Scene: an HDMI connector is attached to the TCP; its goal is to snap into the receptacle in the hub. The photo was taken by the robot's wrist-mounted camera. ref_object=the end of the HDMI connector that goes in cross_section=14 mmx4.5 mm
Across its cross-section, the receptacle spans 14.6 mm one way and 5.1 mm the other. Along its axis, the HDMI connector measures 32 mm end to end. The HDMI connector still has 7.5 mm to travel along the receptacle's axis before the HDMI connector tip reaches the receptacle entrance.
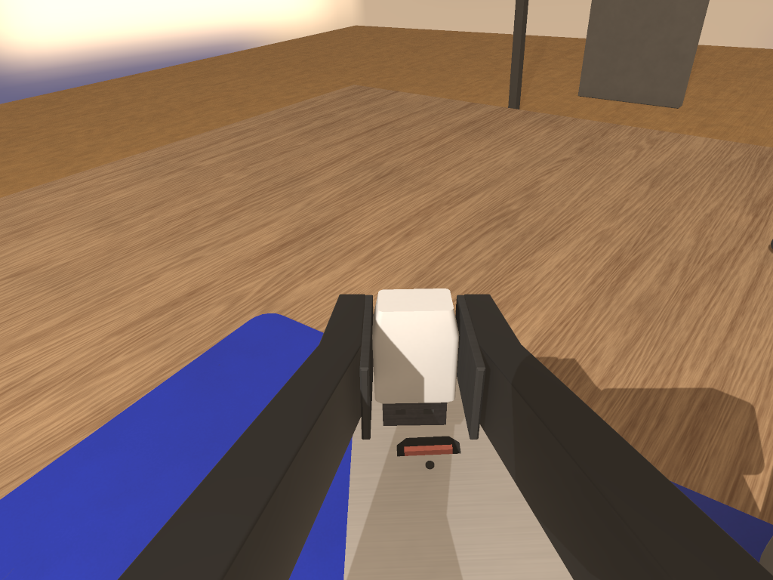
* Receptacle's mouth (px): (428, 445)
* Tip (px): (414, 419)
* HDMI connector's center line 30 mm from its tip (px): (414, 306)
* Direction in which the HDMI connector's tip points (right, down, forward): [0.02, 0.87, 0.50]
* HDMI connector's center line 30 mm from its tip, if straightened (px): (408, 313)
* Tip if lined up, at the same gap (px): (427, 424)
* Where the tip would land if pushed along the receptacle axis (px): (415, 440)
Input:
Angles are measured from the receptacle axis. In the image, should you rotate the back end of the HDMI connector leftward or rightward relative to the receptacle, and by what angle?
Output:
Leftward, 2°
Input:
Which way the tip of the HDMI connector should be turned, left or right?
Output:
It should be turned to the right.
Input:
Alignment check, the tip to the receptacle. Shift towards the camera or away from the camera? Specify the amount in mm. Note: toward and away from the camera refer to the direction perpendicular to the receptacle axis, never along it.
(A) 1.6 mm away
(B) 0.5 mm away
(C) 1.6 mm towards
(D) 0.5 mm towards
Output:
C
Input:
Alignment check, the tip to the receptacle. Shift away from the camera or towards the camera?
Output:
Towards
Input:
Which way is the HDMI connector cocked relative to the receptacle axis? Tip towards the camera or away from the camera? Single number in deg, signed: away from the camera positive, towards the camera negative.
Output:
-5
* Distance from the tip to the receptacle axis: 3.4 mm
